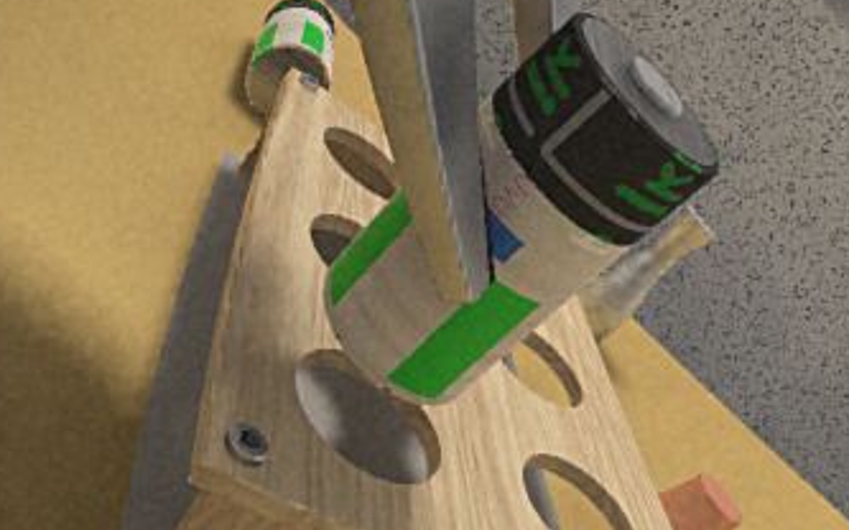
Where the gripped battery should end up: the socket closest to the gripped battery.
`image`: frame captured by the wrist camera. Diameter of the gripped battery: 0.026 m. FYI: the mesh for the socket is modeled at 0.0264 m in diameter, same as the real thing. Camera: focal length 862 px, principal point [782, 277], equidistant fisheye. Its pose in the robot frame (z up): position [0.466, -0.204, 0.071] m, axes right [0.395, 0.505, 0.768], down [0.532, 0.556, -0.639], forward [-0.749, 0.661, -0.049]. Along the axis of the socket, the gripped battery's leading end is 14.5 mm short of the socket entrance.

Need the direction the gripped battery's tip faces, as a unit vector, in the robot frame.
[-0.17, 0.10, -0.98]
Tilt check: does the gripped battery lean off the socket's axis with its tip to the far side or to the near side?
far side
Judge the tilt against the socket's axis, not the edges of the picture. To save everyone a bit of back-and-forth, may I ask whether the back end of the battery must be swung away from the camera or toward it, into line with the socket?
Away
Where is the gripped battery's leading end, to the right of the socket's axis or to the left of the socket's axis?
left
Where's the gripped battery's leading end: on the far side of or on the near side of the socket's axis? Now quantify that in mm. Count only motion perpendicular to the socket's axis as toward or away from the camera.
0.7 mm to the near side
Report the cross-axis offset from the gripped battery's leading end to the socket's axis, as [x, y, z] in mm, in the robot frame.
[1.4, 4.6, 0.5]
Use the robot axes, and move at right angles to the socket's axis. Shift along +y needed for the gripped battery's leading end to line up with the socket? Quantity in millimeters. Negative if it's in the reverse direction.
4.6
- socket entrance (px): [370, 414]
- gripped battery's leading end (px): [397, 328]
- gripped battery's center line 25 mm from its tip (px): [510, 218]
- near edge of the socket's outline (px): [340, 455]
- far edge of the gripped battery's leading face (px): [430, 292]
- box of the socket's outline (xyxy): [296, 348, 441, 484]
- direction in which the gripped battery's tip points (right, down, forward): [-0.77, 0.59, 0.25]
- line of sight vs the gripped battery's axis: 54°
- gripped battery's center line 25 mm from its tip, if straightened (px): [505, 199]
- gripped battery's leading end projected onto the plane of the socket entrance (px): [344, 395]
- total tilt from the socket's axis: 10°
